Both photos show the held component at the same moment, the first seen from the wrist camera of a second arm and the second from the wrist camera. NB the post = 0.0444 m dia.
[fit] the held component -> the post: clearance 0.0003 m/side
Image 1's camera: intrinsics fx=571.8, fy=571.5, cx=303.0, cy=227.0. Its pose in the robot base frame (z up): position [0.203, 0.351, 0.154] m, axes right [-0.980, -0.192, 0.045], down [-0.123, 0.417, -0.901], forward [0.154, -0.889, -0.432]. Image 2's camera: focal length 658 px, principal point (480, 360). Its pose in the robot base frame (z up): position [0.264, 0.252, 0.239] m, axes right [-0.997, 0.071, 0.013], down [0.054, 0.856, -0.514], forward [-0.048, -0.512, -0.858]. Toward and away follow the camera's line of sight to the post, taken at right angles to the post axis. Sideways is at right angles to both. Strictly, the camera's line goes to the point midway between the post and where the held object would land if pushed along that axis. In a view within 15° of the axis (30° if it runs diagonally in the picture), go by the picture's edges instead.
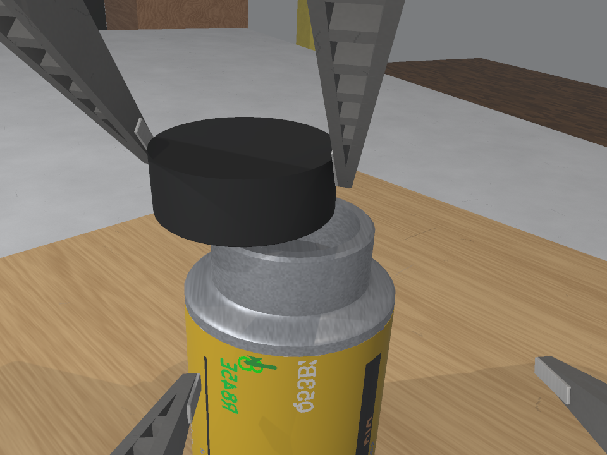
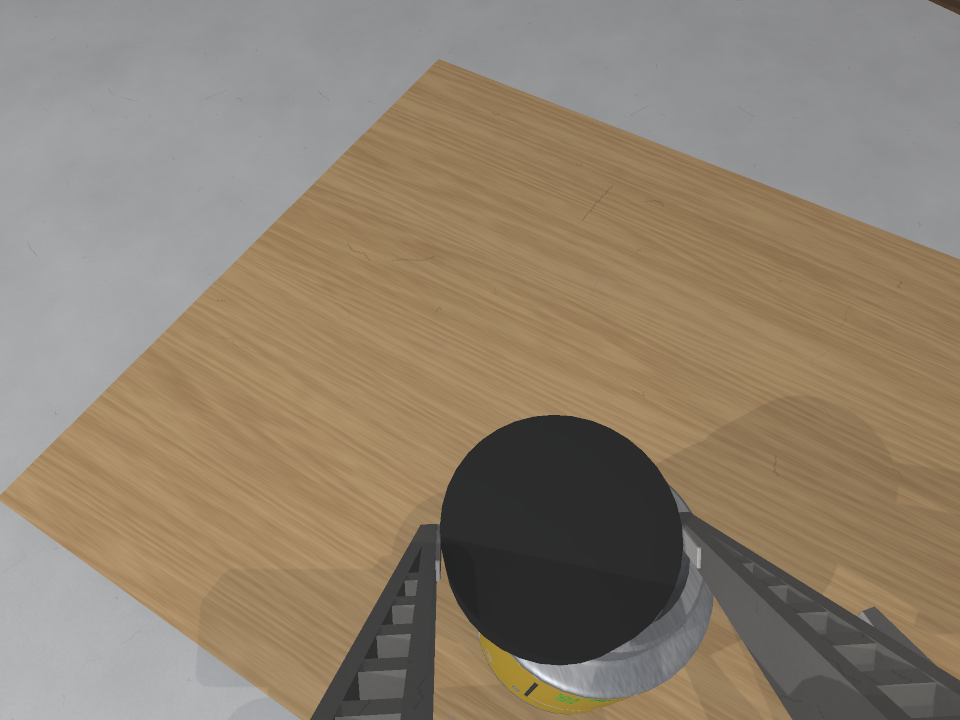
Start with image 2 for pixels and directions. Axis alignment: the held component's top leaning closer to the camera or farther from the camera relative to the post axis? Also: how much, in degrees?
closer, 2 degrees
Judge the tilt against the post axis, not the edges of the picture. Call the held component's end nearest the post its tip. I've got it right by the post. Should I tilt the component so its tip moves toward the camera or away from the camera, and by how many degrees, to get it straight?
Tip toward the camera, 2°
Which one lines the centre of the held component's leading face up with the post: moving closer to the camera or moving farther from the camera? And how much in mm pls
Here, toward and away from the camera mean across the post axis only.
farther, 7.6 mm
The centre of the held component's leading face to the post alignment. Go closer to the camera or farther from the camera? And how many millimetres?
farther, 7.6 mm
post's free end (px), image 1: (293, 219)
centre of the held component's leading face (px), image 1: (245, 204)
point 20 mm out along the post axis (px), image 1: (296, 148)
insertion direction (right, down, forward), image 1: [-0.05, 0.90, 0.43]
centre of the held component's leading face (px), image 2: (552, 546)
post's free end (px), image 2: (609, 546)
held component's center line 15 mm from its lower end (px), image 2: (559, 528)
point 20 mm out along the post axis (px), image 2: (627, 519)
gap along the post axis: 2.8 mm
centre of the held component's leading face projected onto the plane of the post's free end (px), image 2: (551, 549)
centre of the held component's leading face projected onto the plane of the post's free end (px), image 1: (245, 213)
